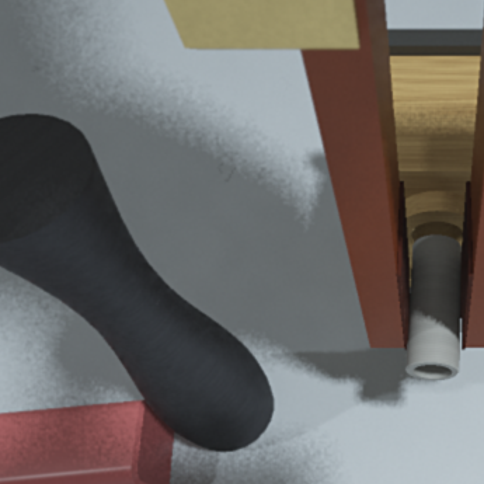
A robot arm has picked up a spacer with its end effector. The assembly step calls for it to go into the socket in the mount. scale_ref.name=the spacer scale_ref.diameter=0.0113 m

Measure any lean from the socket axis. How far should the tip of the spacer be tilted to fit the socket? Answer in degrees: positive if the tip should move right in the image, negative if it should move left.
-1.9°
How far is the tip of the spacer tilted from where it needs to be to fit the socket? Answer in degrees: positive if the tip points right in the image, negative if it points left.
+1.9°
